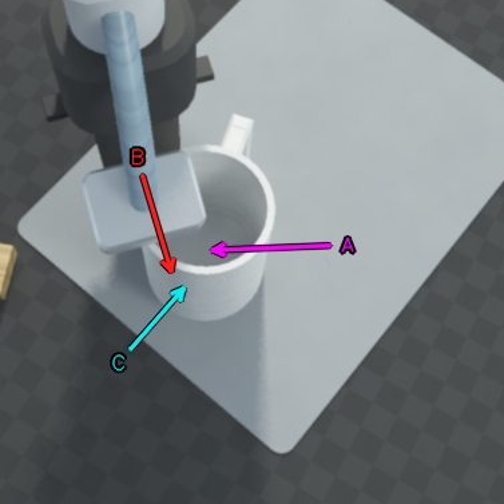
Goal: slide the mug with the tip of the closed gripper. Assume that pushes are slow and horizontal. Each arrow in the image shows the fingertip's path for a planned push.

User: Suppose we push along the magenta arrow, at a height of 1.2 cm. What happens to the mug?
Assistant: It slides along with almost no turn.
